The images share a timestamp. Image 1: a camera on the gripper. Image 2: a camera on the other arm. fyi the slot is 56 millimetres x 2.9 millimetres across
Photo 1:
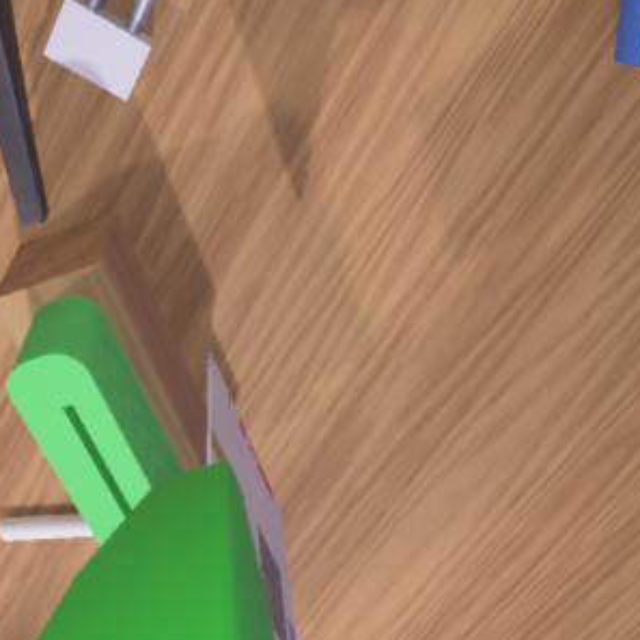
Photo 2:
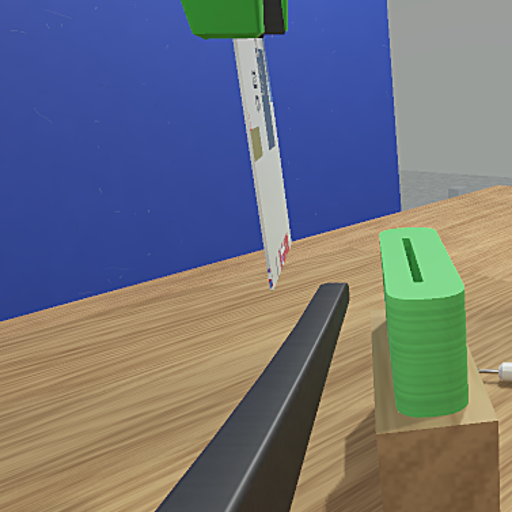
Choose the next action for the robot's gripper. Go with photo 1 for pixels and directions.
Shift the held card 35.4 mm left and 19.8 mm to the far side. Then slide it straight in.
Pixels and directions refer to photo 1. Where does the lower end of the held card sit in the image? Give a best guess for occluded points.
[246, 436]
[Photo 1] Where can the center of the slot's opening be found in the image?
[113, 487]
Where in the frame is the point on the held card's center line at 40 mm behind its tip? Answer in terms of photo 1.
[253, 531]
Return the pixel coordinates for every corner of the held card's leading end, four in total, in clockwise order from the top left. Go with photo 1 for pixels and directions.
[209, 358], [213, 357], [279, 506], [276, 507]
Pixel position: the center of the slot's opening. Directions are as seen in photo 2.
[411, 257]
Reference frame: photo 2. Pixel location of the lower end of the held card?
[282, 264]
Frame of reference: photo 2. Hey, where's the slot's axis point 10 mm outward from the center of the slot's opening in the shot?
[409, 227]
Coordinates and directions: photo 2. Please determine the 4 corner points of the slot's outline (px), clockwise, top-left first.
[401, 238], [409, 238], [423, 282], [413, 282]
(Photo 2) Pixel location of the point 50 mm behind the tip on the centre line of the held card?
[258, 95]
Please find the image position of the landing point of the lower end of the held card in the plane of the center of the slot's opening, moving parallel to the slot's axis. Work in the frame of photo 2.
[283, 269]
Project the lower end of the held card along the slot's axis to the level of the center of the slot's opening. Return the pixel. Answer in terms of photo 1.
[246, 434]
